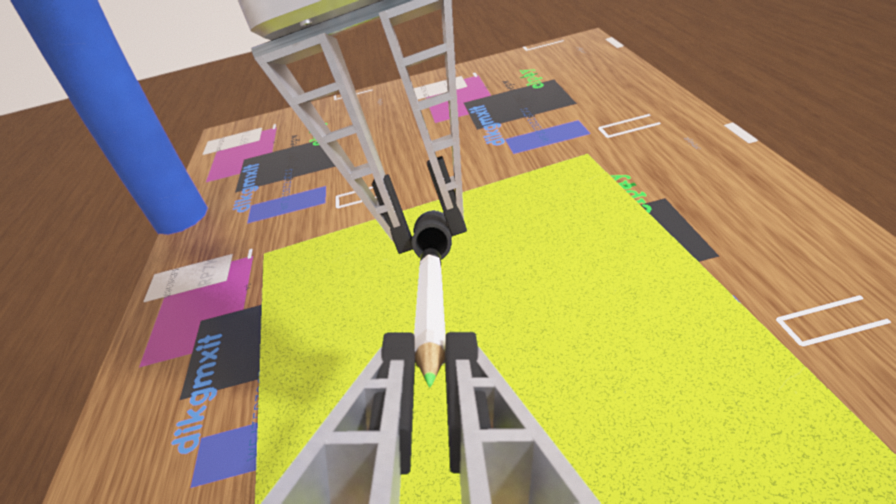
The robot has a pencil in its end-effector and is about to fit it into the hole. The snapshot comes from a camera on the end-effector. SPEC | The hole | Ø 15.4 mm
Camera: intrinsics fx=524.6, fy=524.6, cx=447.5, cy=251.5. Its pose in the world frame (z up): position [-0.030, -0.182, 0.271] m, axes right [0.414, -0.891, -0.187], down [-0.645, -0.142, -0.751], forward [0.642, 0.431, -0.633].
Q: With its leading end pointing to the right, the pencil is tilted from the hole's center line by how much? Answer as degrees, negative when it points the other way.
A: -1
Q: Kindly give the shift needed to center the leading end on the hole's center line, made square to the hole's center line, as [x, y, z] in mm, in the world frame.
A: [2.9, 0.0, 4.4]
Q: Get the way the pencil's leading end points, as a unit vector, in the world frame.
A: [0.77, 0.48, -0.42]
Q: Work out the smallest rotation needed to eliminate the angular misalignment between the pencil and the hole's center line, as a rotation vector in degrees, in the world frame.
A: [-2, 3, 0]
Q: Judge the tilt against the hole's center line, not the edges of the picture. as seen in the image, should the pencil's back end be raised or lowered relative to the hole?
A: it should be raised.
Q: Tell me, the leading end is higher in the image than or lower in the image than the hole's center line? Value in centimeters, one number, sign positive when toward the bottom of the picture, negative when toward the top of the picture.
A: 0.53
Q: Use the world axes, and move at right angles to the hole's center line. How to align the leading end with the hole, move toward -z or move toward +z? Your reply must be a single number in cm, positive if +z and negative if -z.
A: 0.44
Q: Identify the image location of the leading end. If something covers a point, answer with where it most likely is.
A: [430, 258]
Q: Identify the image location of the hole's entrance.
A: [431, 242]
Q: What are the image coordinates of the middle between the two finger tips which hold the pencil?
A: [429, 351]
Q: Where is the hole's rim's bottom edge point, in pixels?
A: [431, 258]
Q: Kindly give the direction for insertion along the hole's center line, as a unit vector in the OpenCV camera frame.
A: [-0.01, -0.18, 0.98]
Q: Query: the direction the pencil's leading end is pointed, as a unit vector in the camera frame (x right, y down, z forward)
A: [-0.03, -0.24, 0.97]
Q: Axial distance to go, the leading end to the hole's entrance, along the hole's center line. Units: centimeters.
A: Can't tell exactly when looking along the axis: about 0.30 to 2.90 cm. A look from the side would settle it.
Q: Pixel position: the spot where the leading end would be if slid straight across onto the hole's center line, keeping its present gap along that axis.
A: [431, 246]
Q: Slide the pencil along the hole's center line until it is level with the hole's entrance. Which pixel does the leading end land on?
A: [431, 253]
